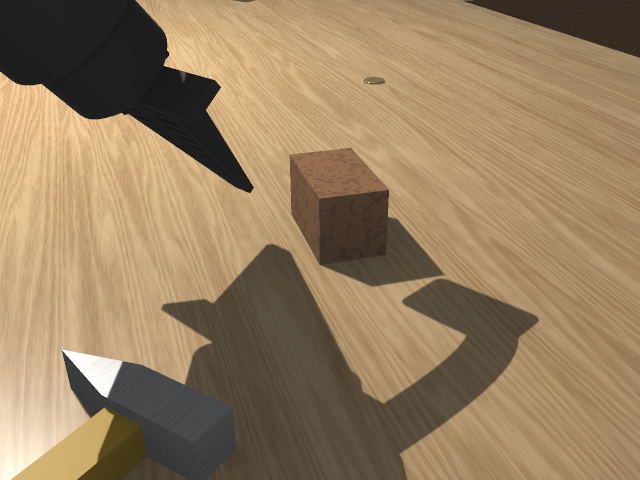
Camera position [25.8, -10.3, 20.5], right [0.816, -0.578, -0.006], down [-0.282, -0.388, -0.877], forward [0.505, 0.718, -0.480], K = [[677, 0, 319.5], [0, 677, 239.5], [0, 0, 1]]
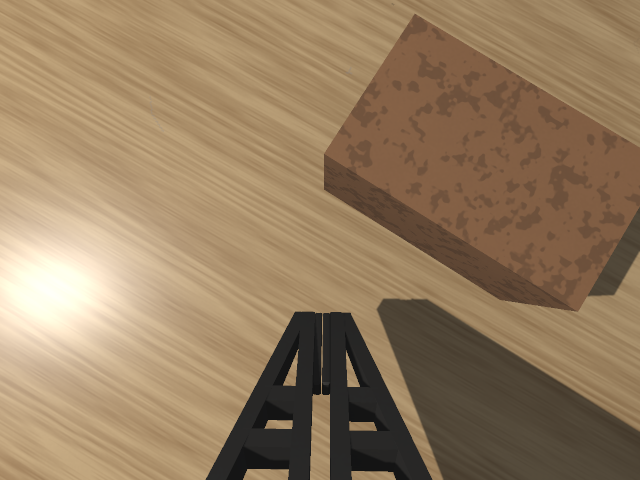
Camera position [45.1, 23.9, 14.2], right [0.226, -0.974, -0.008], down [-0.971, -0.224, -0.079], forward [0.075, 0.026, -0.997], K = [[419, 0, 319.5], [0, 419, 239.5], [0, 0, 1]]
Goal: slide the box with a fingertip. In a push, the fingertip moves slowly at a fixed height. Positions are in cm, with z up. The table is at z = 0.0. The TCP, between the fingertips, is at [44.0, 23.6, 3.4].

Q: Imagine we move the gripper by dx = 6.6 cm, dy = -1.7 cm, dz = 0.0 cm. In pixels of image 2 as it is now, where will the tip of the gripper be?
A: [440, 89]

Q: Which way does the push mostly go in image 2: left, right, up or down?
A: up

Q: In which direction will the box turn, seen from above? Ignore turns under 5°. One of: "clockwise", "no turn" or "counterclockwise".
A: clockwise
